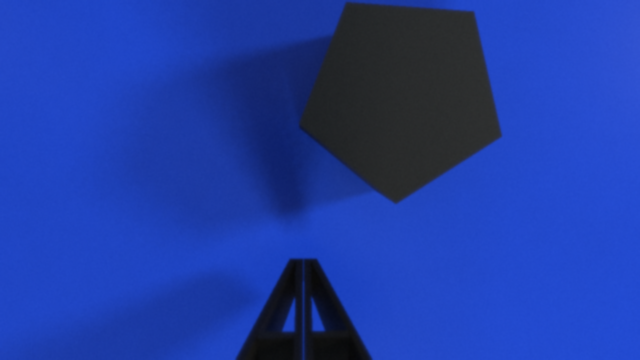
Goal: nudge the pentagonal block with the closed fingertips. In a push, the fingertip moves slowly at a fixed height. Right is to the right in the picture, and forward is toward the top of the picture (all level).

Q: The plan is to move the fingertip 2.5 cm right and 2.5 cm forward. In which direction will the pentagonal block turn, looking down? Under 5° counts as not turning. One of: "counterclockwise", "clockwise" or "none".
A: counterclockwise

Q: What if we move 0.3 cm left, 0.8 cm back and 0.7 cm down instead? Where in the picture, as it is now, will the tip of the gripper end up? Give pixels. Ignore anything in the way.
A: [291, 296]
